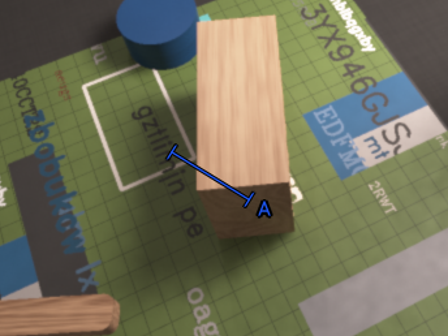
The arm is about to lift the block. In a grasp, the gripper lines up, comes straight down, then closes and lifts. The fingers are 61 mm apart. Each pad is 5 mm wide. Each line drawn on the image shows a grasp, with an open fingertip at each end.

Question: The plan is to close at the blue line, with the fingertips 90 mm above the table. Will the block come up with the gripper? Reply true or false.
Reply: false
